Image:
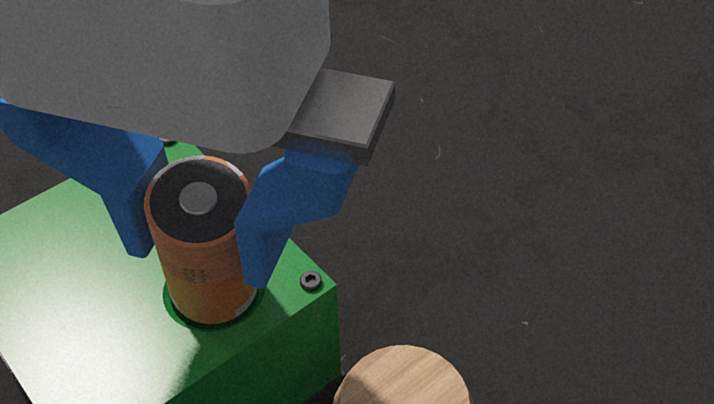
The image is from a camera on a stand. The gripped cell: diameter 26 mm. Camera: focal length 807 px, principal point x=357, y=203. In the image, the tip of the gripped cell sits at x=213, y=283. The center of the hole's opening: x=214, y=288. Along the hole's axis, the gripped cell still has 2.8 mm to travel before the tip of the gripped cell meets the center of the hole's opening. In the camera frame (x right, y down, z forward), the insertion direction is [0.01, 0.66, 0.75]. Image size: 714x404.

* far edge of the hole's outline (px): x=206, y=254
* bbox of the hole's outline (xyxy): [169, 253, 258, 326]
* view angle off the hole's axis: 37°
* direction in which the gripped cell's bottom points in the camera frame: [-0.08, 0.49, 0.87]
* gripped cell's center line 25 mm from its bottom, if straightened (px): x=200, y=229
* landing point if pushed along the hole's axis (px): x=215, y=288
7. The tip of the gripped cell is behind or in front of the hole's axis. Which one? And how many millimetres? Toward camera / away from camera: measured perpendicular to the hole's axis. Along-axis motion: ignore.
0 mm
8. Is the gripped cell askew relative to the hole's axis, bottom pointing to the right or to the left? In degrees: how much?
left, 1°
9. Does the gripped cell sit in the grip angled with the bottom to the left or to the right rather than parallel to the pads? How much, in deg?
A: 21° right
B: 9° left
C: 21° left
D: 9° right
B
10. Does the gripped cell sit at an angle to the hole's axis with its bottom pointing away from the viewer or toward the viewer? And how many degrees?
away, 13°
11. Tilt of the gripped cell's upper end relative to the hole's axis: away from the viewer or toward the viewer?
toward
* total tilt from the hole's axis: 13°
